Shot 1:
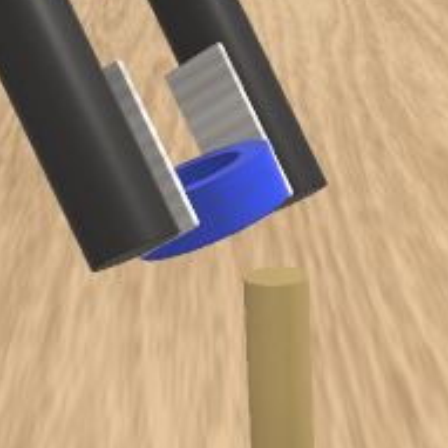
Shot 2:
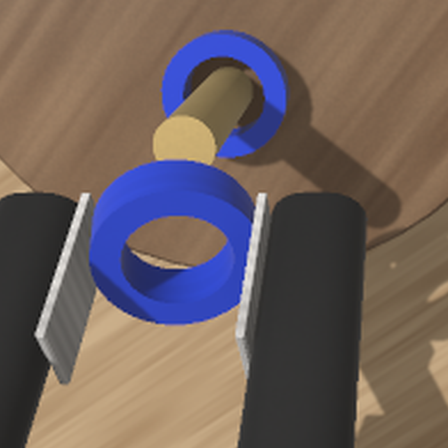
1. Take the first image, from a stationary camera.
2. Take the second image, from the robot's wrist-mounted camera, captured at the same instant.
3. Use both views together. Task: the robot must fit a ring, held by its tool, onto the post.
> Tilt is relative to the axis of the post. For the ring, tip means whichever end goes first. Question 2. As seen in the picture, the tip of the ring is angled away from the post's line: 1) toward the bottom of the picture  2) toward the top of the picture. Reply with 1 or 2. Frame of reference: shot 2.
2
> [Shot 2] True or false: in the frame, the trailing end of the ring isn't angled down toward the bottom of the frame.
False
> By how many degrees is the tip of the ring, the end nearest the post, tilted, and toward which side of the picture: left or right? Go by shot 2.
9.1° to the left
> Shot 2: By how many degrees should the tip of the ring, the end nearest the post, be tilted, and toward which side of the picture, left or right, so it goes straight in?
9.1° to the right
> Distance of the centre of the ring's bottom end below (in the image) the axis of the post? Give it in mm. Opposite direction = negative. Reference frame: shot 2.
10.6
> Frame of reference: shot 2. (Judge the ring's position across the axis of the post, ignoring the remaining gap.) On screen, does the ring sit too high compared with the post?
No
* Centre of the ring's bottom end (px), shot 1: [214, 224]
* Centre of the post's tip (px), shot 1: [276, 276]
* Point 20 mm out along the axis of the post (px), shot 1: [270, 137]
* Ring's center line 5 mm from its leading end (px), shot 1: [200, 193]
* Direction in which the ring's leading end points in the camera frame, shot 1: [0.38, 0.89, 0.25]
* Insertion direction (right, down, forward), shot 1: [0.02, 0.96, 0.28]
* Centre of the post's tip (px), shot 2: [184, 146]
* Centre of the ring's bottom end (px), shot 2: [177, 227]
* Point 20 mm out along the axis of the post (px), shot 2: [156, 180]
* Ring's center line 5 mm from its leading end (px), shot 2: [177, 247]
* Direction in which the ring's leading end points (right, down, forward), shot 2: [-0.22, -0.60, 0.77]
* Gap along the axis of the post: 6.1 mm
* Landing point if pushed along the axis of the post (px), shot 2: [184, 215]
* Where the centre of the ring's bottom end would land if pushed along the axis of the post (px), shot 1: [216, 265]
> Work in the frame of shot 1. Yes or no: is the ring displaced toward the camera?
No
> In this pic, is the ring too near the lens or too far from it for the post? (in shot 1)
Too far
